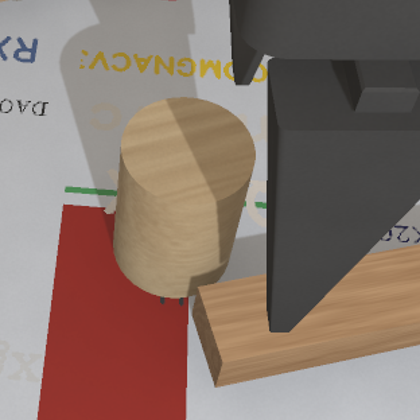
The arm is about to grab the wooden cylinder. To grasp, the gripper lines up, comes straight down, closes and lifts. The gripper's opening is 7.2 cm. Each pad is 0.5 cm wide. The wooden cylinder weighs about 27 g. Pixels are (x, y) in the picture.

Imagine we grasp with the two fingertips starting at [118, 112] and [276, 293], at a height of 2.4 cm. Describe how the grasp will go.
It's held firmly, and lifts cleanly.
